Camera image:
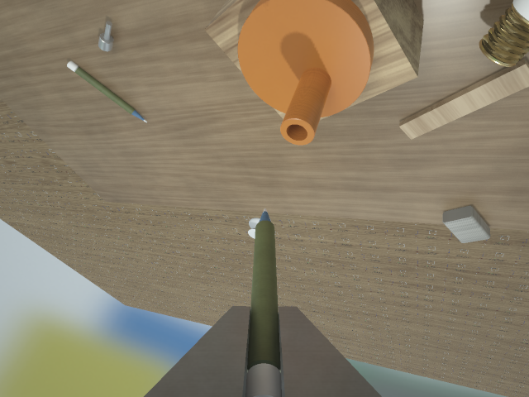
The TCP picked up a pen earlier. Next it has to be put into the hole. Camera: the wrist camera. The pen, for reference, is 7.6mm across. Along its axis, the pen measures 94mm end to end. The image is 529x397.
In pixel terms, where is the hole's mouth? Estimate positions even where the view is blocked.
(296, 132)
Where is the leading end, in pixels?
(265, 208)
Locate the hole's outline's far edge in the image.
(294, 139)
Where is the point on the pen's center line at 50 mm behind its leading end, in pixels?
(264, 278)
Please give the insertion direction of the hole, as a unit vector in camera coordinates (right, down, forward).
[0.30, -0.78, 0.55]
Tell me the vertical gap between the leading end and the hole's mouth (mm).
48 mm
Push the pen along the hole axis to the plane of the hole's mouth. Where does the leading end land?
(292, 135)
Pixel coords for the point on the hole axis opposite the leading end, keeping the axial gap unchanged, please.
(269, 206)
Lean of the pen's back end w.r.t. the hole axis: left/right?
Right
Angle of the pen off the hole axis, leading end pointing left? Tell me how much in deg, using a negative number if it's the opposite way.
+8.8
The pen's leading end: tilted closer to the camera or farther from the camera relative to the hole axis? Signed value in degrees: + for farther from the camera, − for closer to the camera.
+33.9
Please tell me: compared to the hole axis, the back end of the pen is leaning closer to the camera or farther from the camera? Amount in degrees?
Closer, 33.9 deg
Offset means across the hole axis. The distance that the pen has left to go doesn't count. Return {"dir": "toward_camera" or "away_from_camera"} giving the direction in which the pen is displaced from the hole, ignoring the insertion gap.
{"dir": "away_from_camera"}
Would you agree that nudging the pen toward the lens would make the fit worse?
No
